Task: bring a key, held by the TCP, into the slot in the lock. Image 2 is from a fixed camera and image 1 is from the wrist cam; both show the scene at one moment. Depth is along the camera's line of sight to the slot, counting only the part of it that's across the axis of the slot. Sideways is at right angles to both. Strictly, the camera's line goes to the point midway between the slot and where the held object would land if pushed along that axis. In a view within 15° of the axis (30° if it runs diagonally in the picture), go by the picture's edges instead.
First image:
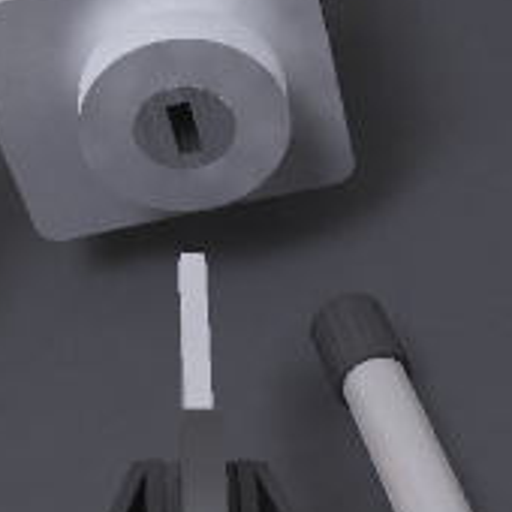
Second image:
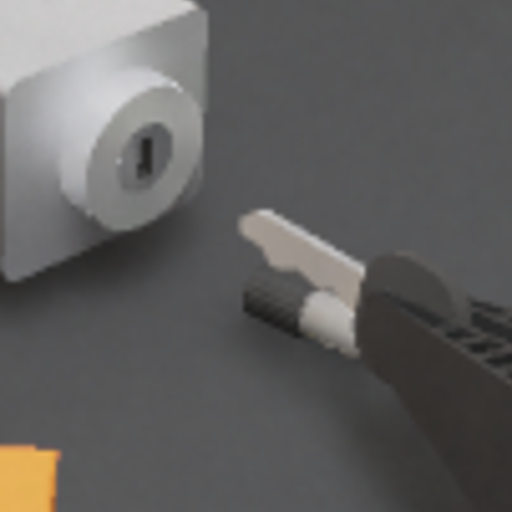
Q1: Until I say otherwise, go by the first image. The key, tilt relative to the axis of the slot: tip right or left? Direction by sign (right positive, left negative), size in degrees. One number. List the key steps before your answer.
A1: Tip at x=191, y=263
30 mm back along its center line: x=197, y=449
If it were straight, that would be at x=200, y=456
The difference has a component of 2.3 px left
At about 9.78 px/mm, that's 2.3 / 9.78 = 0.2 mm
Its tail end leans asin(0.2 / 30) = 0° that way
Answer: 0

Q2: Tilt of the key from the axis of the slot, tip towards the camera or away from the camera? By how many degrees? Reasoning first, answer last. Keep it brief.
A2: If it were straight, the key would be seen about 41° from end-on
It's seen about 39° from end-on
Its tail end leans 41 - 39 = 2° towards the camera, so its tip points away from the camera
Answer: Away, 2°

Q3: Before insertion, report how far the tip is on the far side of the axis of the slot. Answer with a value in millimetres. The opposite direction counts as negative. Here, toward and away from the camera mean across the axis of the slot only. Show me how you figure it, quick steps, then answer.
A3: The first image: tip at x=191, y=263, slot at x=184, y=128
The second image: tip at x=246, y=224, slot at x=144, y=158
Let g be the gap along the axis, d the offset away from the first image's camera, and s the offset to the right in the first image
s ≈ 0.0 mm
In the first image it looks 15.9 mm out along the axis: 0.58 g + 0.81 d = 15.9
In the second image it looks 0.0 mm across the axis (down is positive): 0.86 d - 0.52 s = 0.0
Solving: g = 27.4 mm, d = 0.0 mm
Answer: 0.0

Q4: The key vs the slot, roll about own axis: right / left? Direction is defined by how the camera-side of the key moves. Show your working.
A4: Across its tip, its midline runs from x=179, y=263 to x=202, y=263
Matched to the slot, that would run from x=180, y=265 to x=202, y=261
So it's rolled about 16° right
Answer: Right
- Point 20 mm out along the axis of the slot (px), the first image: x=189, y=223
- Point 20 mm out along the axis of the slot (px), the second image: x=217, y=205
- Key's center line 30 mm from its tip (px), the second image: x=366, y=296
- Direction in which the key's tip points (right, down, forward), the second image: [-0.64, -0.27, 0.72]
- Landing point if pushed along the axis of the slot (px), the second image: x=144, y=158
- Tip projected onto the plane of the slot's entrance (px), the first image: x=184, y=128

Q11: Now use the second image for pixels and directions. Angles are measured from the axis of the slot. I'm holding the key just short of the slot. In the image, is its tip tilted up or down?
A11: Down

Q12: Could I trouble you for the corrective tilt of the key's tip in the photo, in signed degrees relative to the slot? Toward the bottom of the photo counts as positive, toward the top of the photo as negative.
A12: -2°
